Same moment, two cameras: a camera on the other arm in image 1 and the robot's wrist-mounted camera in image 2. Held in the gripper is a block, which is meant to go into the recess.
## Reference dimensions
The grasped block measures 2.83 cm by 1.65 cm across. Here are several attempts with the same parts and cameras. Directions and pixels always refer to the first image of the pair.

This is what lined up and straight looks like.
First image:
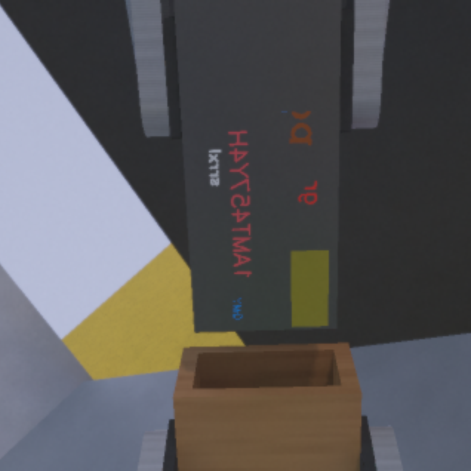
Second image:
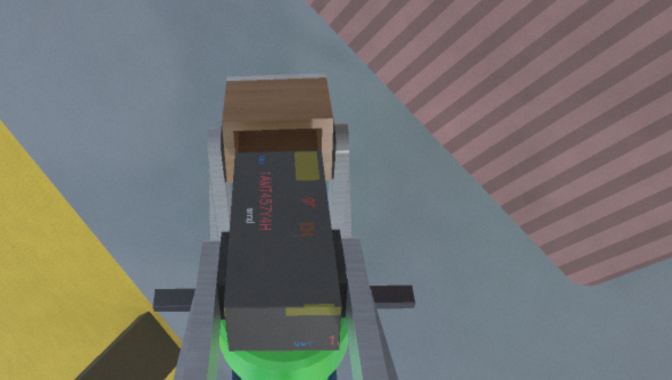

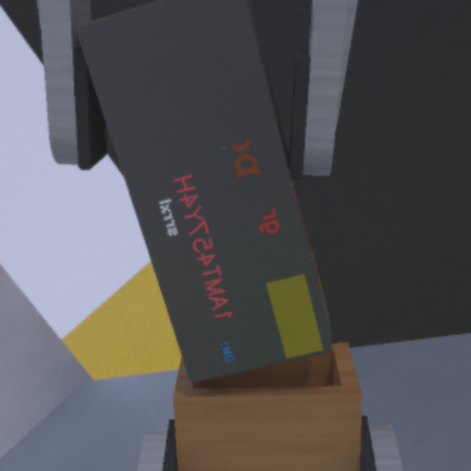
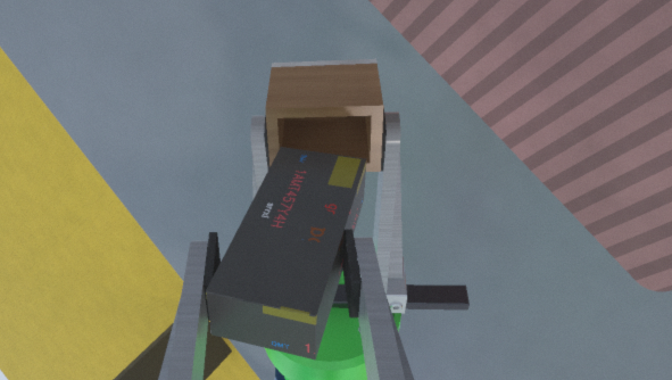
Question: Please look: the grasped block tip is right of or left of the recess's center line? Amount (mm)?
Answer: 1 mm left
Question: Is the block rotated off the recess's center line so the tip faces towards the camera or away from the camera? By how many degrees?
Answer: 0.3° towards
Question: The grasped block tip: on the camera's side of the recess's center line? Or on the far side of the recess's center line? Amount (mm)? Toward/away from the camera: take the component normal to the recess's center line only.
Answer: 8 mm to the camera's side
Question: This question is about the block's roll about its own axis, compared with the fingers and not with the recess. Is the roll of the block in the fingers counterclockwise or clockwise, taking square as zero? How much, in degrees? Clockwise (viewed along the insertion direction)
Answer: 0.1° counterclockwise
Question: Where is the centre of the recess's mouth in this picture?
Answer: (266, 368)
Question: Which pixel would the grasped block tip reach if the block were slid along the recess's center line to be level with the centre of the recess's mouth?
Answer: (263, 384)

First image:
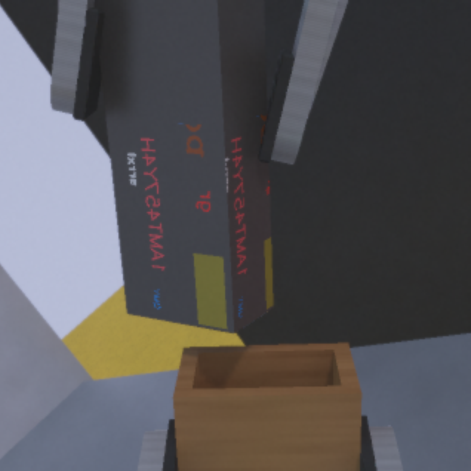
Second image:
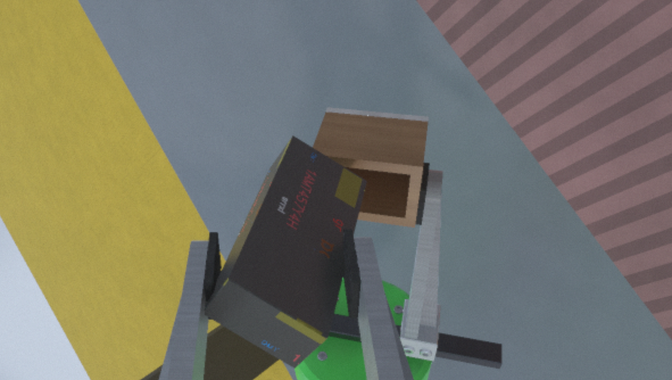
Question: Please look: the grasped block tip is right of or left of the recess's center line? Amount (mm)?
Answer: 14 mm left
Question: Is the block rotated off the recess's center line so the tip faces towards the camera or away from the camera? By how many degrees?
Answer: 0.1° towards
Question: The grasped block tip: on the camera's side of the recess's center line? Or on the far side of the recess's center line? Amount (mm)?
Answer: 12 mm to the far side
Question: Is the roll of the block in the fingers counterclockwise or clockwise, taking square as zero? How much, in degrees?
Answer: 30.1° clockwise
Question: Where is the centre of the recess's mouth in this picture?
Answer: (266, 368)
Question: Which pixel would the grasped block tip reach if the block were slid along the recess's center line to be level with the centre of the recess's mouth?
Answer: (201, 349)

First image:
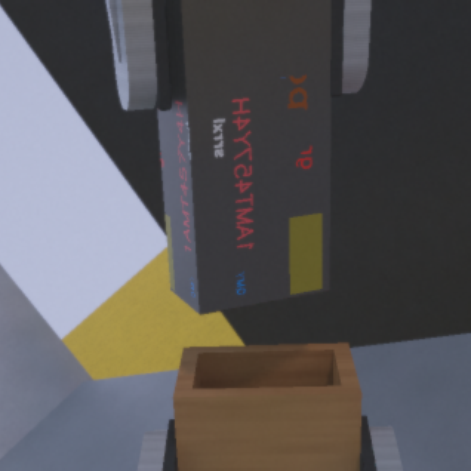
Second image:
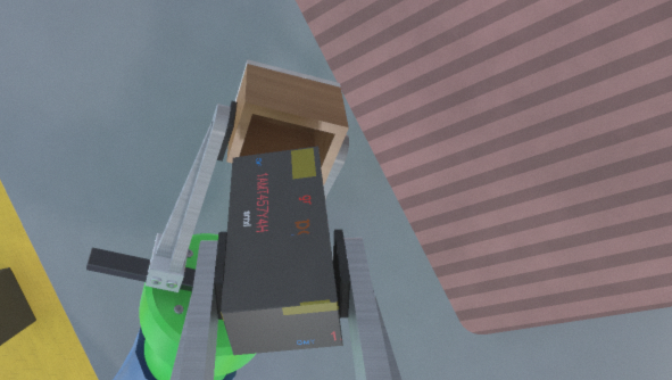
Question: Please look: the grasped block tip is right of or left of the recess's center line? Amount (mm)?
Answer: 3 mm left
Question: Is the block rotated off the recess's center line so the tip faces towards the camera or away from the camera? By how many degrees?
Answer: 0.0°
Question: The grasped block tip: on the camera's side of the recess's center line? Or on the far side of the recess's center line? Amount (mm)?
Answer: 0 mm
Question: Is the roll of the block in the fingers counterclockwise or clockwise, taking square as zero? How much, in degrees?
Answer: 7.1° counterclockwise
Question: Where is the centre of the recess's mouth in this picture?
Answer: (266, 368)
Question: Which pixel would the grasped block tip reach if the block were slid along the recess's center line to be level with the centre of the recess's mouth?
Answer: (251, 368)

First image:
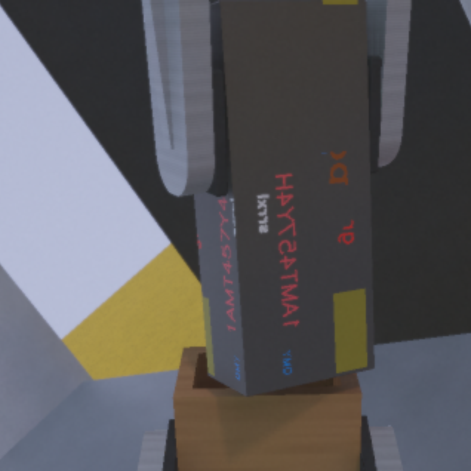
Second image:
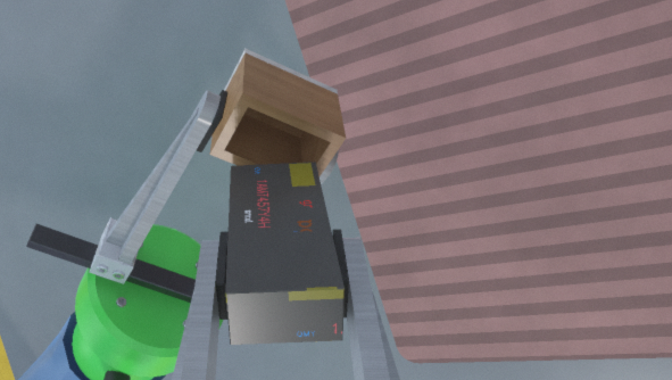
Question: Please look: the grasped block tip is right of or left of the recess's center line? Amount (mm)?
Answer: 5 mm right
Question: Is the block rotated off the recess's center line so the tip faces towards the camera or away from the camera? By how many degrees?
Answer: 8.0° towards
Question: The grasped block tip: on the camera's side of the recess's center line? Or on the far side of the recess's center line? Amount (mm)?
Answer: 12 mm to the camera's side
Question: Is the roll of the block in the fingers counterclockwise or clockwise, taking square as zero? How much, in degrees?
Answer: 0.1° counterclockwise
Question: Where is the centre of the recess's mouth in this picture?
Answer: (266, 368)
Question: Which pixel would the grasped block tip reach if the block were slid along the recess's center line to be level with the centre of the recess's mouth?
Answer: (290, 392)
